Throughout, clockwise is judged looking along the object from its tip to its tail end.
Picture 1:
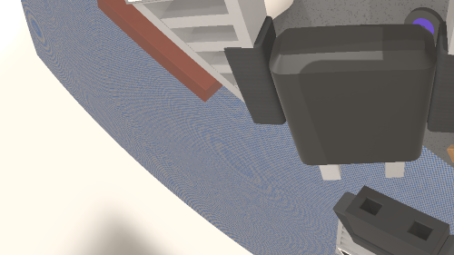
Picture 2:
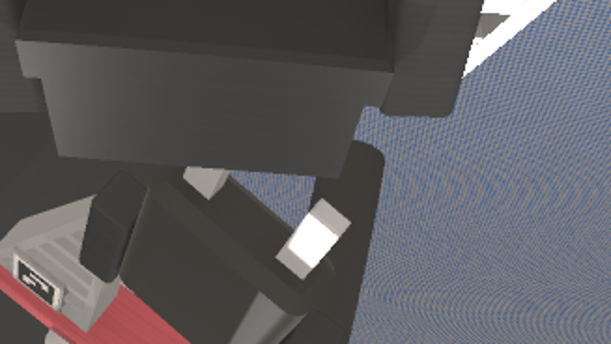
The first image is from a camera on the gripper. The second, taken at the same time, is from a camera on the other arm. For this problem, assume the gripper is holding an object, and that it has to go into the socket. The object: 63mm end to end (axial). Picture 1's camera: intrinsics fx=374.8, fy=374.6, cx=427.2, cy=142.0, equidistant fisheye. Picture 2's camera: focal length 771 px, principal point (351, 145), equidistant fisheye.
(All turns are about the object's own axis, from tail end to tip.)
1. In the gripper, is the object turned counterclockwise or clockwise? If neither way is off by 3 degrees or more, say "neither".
Clockwise

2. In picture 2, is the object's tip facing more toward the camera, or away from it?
Toward
